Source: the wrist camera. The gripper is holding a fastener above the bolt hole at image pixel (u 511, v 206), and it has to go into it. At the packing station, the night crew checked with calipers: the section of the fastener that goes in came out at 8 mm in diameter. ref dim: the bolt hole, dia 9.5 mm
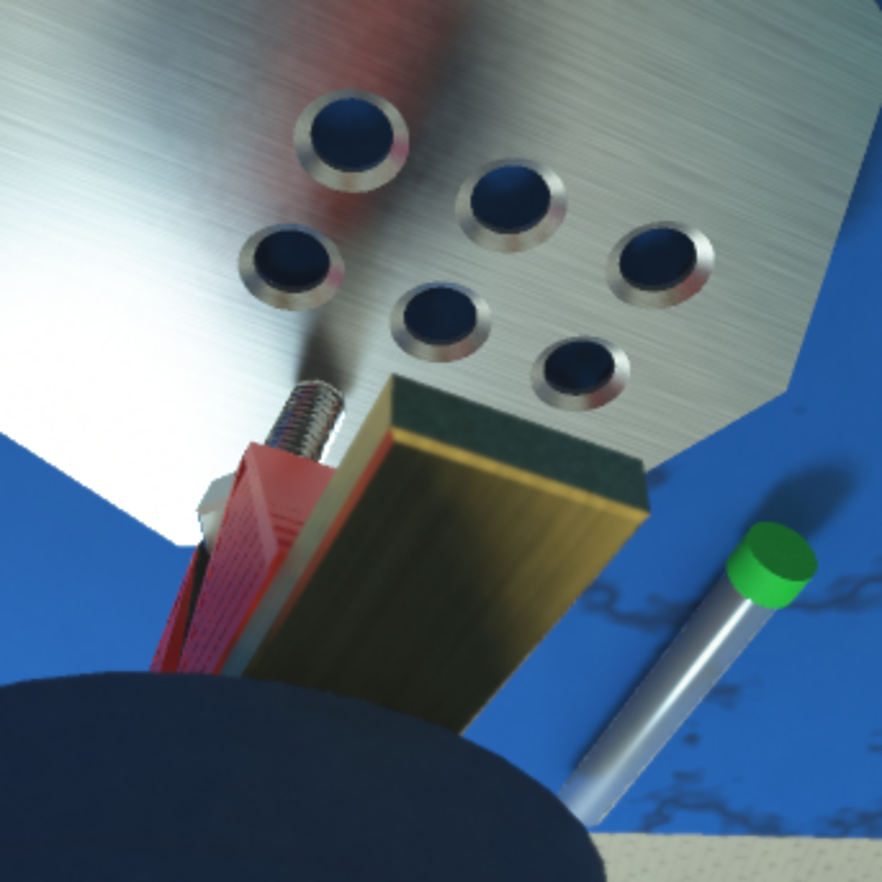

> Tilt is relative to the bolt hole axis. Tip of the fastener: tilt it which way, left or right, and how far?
15° to the left
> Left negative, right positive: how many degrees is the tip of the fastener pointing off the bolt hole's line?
15°
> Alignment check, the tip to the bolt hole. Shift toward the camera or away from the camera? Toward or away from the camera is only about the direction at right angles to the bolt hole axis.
toward
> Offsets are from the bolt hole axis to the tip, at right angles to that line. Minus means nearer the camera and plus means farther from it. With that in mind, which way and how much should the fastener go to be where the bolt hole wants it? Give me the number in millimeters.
-30.1 mm
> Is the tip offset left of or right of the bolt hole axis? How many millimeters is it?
left, 23.7 mm
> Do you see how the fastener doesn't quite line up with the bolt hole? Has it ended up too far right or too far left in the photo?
It's ended up too far left.
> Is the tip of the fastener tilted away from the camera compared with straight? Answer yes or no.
yes
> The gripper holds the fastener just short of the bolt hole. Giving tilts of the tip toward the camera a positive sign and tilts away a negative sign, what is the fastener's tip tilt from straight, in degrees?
-4°
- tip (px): (319, 401)
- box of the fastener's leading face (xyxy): [292, 378, 346, 424]
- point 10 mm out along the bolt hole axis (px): (515, 257)
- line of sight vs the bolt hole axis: 34°
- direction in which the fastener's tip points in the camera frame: [0.28, -0.66, 0.70]
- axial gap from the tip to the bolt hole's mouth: 1.1 mm
